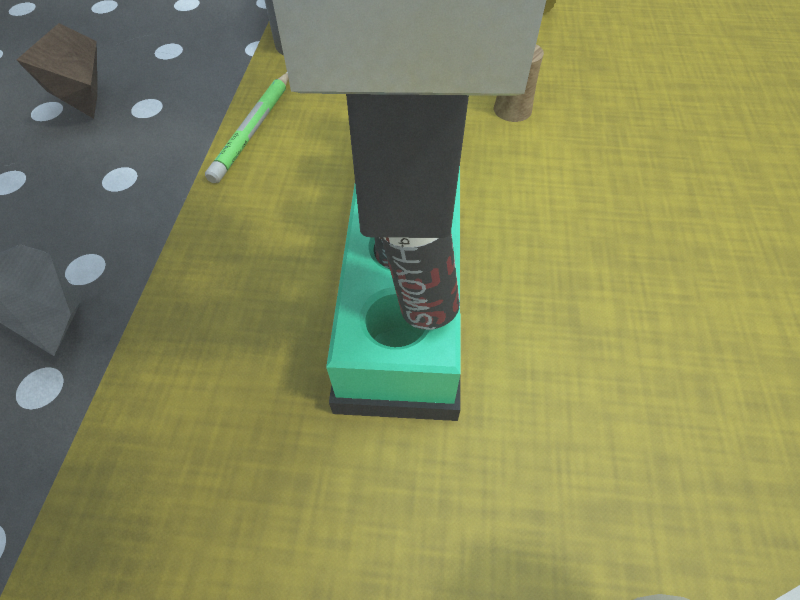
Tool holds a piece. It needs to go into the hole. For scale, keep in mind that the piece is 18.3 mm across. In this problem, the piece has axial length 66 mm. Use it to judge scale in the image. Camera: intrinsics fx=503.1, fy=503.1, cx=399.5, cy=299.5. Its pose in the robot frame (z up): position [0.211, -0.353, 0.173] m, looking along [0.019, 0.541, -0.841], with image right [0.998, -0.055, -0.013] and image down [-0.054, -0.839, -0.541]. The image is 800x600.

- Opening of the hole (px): [396, 317]
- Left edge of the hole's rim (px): [365, 316]
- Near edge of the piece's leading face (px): [430, 330]
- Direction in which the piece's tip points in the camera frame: [0.16, 0.62, 0.76]

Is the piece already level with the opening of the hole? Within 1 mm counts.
No
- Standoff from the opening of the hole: 5.1 mm
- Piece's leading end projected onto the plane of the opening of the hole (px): [429, 314]

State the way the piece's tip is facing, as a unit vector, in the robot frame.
[0.14, -0.12, -0.98]

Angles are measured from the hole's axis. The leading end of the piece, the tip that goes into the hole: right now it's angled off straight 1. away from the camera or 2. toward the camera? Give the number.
2

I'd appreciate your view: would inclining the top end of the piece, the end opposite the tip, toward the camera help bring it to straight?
Yes

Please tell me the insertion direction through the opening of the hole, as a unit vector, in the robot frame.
[0.00, 0.00, -1.00]

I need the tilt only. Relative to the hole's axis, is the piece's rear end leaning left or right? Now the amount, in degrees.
Left, 9 deg

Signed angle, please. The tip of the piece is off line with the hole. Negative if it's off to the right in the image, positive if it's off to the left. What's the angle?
-9°

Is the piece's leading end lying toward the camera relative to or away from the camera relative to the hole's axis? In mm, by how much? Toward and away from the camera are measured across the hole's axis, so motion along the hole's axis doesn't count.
Away, 1.1 mm

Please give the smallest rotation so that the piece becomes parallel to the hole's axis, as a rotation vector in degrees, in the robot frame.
[7, 8, 0]
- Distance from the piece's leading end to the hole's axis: 10.6 mm
